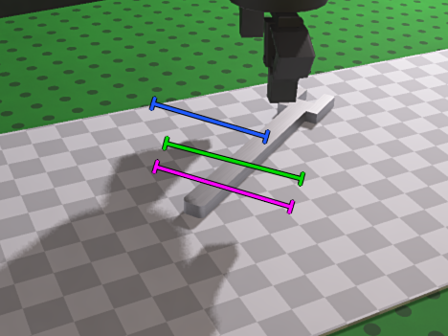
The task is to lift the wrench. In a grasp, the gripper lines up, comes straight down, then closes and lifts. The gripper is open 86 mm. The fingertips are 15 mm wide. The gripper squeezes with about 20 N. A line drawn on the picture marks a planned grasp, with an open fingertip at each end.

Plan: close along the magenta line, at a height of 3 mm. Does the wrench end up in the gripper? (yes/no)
yes
